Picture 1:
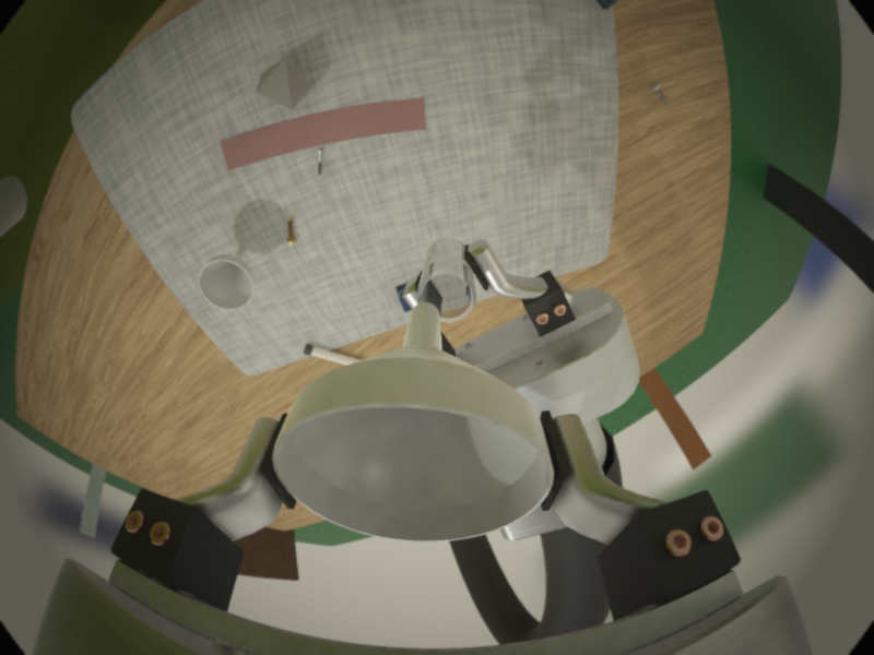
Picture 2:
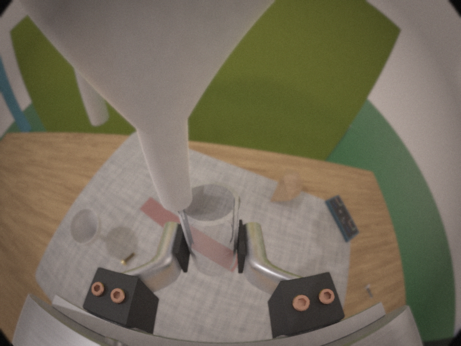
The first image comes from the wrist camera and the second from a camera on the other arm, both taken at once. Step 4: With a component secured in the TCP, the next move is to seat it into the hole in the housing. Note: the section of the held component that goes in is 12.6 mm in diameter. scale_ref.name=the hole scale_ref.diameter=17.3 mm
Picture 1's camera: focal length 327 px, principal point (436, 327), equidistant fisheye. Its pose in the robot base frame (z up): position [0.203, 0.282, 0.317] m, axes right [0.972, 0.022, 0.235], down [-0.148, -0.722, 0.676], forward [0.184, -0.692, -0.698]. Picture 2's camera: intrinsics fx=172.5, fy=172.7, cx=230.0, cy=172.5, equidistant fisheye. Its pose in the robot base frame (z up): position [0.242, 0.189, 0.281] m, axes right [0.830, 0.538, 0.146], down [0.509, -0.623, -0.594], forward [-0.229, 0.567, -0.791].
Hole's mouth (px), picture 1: (446, 297)
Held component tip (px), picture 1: (425, 314)
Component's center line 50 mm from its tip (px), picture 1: (416, 425)
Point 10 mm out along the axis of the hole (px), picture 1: (446, 310)
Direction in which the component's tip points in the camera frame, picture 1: [0.01, -0.55, 0.83]
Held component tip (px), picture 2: (176, 199)
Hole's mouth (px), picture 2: (208, 200)
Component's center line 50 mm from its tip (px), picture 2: (154, 17)
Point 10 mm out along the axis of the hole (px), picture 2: (206, 175)
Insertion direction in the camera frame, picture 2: [-0.02, 0.83, 0.56]
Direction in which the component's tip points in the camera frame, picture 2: [-0.03, 0.80, 0.59]
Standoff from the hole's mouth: 1.5 mm
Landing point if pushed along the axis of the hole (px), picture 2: (177, 202)
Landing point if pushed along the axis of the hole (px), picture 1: (425, 312)

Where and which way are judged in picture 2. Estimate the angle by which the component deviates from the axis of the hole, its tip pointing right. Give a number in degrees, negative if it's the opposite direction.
0

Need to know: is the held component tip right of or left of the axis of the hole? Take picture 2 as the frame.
Left

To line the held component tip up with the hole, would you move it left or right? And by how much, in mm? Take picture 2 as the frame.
Right, 9.9 mm

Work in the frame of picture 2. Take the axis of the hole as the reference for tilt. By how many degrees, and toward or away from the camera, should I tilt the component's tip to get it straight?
2 degrees, toward the camera.

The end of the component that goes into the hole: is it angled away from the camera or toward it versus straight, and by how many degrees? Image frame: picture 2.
Away from the camera, 2°
